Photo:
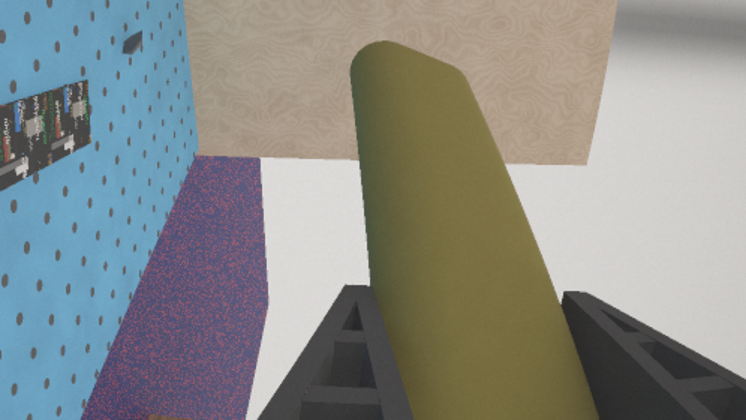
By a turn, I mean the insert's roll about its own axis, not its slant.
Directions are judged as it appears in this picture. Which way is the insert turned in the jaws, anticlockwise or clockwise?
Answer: Clockwise

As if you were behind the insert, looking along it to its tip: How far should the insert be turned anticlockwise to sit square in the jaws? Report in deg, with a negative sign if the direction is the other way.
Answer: 18

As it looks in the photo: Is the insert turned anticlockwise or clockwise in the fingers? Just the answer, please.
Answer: Clockwise
